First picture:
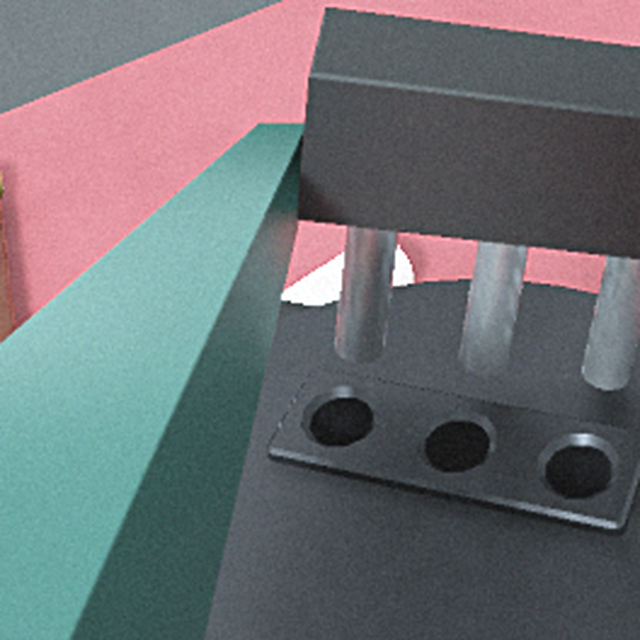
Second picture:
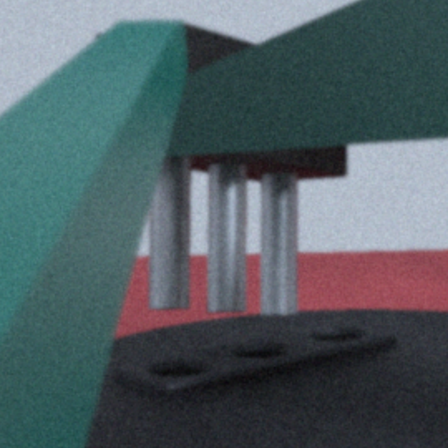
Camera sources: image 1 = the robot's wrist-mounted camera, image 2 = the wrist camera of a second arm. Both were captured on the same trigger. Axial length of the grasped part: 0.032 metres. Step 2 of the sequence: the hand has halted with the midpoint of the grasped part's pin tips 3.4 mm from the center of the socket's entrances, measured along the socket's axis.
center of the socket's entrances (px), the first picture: (456, 440)
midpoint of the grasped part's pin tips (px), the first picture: (483, 360)
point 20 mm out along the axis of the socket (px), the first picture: (432, 287)
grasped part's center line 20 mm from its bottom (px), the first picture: (513, 187)
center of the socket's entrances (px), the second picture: (260, 350)
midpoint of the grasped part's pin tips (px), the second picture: (226, 312)
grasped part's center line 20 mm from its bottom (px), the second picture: (228, 150)
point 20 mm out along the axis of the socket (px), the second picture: (259, 185)
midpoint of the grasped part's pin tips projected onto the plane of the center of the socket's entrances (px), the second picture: (226, 339)
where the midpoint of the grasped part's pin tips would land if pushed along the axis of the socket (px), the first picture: (486, 385)
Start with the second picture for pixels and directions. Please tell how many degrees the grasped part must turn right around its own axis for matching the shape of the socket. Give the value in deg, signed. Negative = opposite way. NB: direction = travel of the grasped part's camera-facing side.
-18.5
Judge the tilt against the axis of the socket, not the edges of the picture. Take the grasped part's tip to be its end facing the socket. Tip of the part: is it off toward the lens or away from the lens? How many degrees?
Toward the lens, 15.0°
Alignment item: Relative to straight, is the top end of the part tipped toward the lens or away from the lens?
The top end is tipped 15.0° away from the lens.
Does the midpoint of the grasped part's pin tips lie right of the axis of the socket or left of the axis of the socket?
left
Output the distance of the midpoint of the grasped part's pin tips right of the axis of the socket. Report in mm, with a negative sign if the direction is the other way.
-4.1
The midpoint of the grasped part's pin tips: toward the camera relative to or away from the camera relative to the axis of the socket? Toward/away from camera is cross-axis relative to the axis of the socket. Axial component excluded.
away
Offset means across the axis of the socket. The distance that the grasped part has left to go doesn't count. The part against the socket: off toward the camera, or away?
away
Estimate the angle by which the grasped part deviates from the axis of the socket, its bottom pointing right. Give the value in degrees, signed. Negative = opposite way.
-0.7
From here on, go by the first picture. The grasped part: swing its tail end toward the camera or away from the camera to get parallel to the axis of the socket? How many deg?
6.0° toward
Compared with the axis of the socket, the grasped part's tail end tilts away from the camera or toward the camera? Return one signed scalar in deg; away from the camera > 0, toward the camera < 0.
6.0
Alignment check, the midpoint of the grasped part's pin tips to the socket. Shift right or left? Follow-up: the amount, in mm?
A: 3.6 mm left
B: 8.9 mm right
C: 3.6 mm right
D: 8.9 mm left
A
